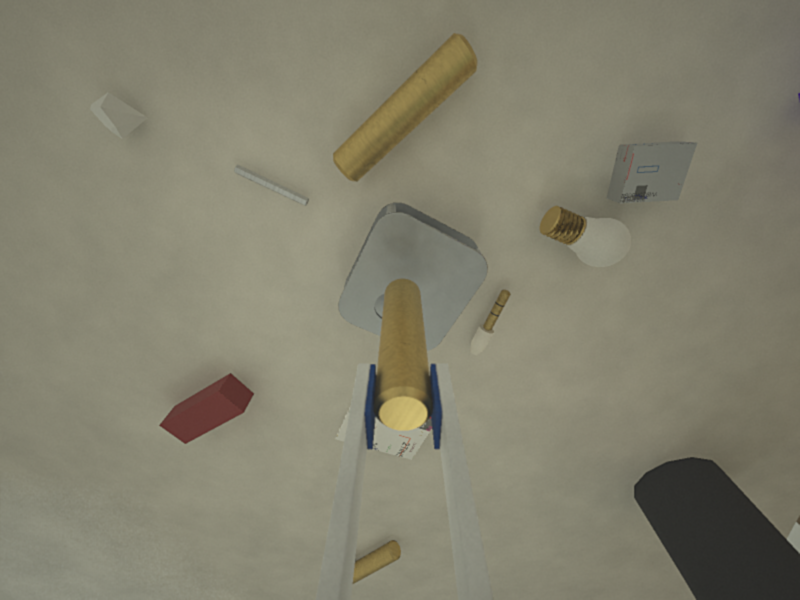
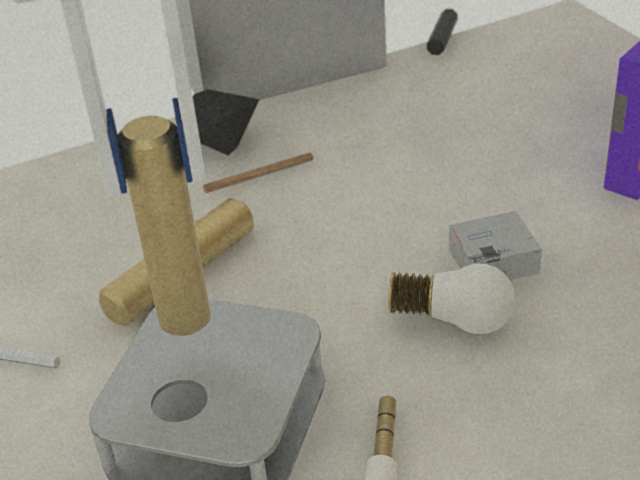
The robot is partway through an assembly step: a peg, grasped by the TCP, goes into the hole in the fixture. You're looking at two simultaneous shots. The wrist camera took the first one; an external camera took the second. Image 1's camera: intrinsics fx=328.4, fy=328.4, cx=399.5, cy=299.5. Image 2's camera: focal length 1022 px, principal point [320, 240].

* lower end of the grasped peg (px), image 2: [185, 321]
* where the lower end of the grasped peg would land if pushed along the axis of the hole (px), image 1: [402, 278]
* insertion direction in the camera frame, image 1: [0.00, -0.47, 0.88]
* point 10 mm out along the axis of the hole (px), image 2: [174, 380]
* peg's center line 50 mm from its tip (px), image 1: [402, 353]
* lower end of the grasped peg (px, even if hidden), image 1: [402, 293]
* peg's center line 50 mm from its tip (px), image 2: [162, 205]
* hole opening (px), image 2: [179, 400]
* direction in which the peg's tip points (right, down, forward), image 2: [0.07, 0.79, 0.62]
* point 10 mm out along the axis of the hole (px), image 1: [390, 316]
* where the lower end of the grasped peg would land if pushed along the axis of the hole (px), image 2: [193, 359]
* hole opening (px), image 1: [391, 307]

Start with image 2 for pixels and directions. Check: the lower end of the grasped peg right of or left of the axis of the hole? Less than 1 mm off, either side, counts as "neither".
right

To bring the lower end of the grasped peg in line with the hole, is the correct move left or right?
left

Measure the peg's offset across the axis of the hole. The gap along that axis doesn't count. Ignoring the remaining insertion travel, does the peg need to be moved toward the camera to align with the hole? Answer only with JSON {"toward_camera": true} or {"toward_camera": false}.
{"toward_camera": true}

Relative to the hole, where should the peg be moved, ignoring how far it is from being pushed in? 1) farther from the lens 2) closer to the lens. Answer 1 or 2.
2
